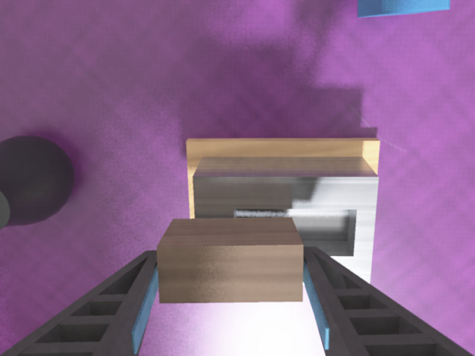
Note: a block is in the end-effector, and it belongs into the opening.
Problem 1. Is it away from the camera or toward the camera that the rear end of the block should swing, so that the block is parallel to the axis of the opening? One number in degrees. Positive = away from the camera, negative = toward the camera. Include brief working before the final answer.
If it were straight, the block would be seen about 26° from end-on
It's seen about 18° from end-on
Its rear end leans 26 - 18 = 8° toward the camera, so its leading end points away from the camera
Answer: 8

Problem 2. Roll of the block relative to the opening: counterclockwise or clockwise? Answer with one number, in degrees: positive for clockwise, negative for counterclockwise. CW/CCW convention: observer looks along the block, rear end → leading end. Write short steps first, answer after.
Across its leading end, its midline runs from (173, 242) to (291, 240)
Matched to the opening, that would run from (173, 241) to (291, 241)
So it's rolled about 0°
Answer: 0

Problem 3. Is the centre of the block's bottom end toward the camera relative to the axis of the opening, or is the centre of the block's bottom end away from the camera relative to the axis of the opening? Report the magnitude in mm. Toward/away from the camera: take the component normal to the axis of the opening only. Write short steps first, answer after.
Leading end at (232, 241), opening at (294, 232)
Gap along the axis ≈ 1.9 mm
Pushed straight in, it lands at (233, 238)
Its miss has a component of 6.1 px away from the camera
Scale that way ≈ 3.17 px/mm
Offset = 6.1 / 3.17 = 1.9 mm
Answer: 1.9 mm away
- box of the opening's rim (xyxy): [233, 208, 357, 256]
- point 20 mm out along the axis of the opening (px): (299, 267)
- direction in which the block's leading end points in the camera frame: [0.01, -0.17, 0.99]
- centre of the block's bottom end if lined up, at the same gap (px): (294, 235)
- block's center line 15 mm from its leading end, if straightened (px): (228, 267)
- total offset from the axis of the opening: 17.7 mm
